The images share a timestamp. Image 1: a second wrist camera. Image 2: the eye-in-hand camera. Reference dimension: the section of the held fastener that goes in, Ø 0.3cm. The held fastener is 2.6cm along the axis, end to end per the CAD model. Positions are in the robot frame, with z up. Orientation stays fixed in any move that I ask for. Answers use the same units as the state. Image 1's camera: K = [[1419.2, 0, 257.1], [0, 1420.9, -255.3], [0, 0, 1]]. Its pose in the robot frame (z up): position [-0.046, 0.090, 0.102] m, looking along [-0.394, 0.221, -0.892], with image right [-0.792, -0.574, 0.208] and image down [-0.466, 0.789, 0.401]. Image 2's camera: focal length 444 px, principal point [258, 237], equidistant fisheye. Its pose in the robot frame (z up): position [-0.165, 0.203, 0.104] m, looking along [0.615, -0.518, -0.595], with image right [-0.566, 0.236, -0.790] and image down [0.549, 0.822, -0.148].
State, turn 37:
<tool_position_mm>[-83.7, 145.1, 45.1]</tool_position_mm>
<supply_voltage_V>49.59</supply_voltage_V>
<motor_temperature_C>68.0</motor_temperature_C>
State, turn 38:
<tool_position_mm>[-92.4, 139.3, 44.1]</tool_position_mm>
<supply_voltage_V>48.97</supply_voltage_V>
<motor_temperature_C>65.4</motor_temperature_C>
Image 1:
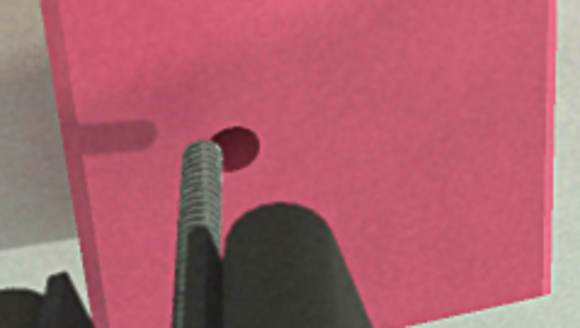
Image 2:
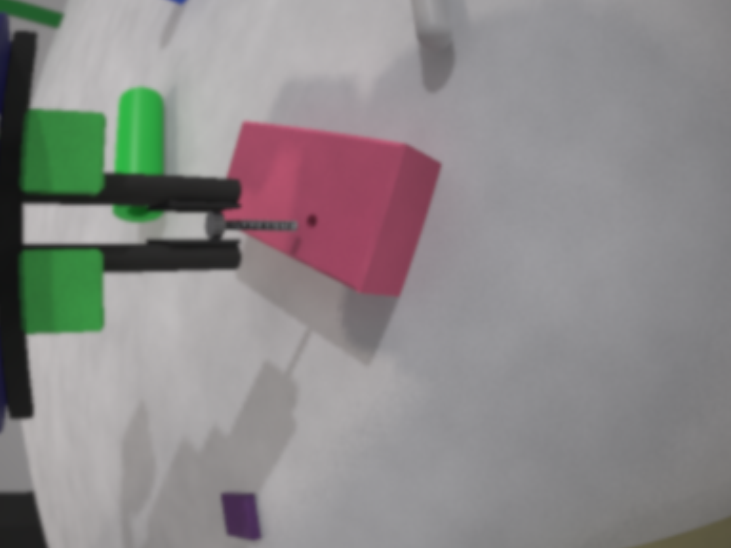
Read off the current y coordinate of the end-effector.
139.3 mm
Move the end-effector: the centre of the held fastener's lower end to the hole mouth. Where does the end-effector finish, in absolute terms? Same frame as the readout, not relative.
[-96.1, 139.6, 41.1]
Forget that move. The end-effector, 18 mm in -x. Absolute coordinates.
[-110.4, 139.3, 44.1]
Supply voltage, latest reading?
48.97 V
